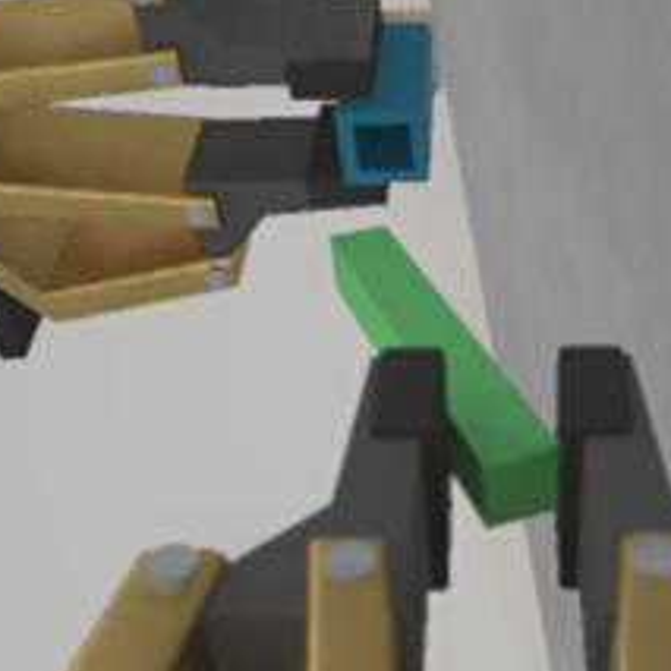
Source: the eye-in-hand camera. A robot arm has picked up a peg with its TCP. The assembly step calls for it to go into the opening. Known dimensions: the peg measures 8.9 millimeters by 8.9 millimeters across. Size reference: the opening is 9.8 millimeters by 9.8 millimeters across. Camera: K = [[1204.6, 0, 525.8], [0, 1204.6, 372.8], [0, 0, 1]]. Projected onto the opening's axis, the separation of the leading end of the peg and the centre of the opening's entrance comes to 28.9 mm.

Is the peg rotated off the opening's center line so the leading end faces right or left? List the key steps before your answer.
Leading end at (360, 255)
50 mm back along its center line: (464, 404)
If it were straight, that would be at (332, 510)
The difference has a component of 118.3 px right
At about 8.12 px/mm, that's 118.3 / 8.12 = 14.6 mm
Its tail end leans asin(14.6 / 50) = 17° that way, so its leading end points left
=> left
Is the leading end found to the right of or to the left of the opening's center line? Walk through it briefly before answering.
Leading end at (360, 255), opening at (383, 148)
Gap along the axis ≈ 28.9 mm
Pushed straight in, it lands at (371, 147)
Its miss has a component of 11.8 px left
Scale that way ≈ 5.87 px/mm
Offset = 11.8 / 5.87 = 2.0 mm
=> left
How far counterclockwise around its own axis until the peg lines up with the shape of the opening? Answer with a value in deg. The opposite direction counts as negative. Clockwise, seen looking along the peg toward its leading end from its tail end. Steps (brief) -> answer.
Across its leading end, its midline runs from (335, 260) to (384, 251)
Matched to the opening, that would run from (335, 261) to (384, 250)
So it's rolled about 2° clockwise
=> 2
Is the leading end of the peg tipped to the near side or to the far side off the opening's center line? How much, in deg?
20° to the far side
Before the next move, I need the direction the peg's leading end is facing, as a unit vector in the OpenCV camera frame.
[-0.37, -0.44, 0.82]
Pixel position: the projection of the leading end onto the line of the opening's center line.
(373, 256)
